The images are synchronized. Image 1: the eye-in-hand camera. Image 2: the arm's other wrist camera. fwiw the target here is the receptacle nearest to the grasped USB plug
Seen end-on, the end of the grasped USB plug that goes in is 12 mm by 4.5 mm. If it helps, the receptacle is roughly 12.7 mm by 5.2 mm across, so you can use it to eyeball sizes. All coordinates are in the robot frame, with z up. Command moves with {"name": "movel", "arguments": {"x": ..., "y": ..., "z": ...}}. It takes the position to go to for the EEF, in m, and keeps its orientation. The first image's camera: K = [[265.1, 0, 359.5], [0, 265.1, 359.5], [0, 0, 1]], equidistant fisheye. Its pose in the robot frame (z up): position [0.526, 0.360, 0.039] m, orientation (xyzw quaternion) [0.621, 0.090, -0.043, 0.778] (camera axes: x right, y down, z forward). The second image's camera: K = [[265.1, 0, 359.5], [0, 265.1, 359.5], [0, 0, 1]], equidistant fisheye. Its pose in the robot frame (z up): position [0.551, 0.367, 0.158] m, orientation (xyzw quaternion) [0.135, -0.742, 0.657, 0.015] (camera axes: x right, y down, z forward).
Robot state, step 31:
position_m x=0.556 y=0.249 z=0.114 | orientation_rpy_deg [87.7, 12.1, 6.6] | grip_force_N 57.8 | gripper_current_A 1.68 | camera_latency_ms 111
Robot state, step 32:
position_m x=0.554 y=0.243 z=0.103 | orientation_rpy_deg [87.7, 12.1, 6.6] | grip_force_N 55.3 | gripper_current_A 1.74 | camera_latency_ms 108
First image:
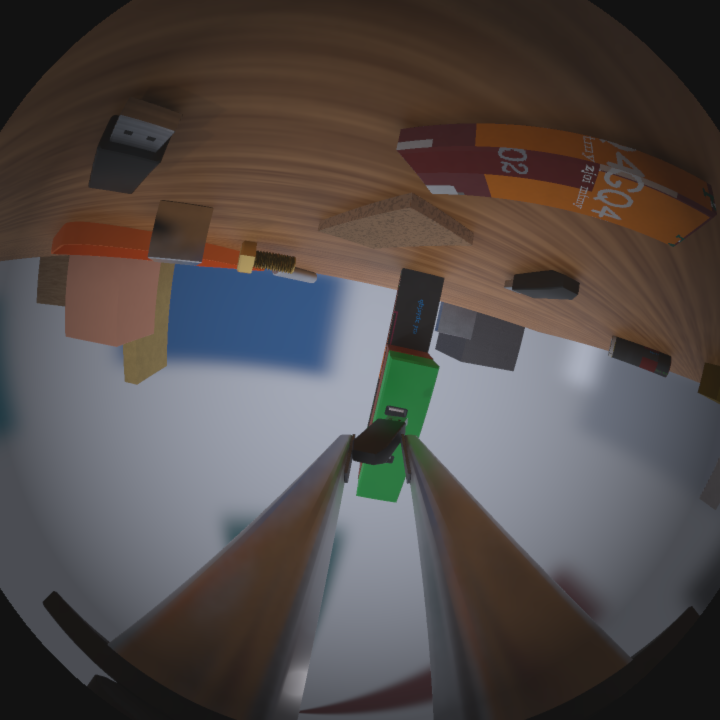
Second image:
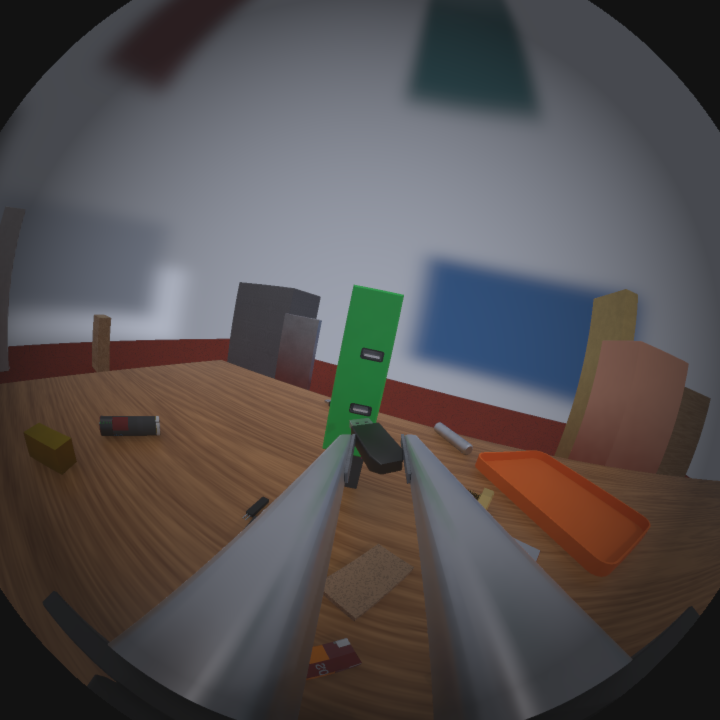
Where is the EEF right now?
x=0.554 y=0.243 z=0.103
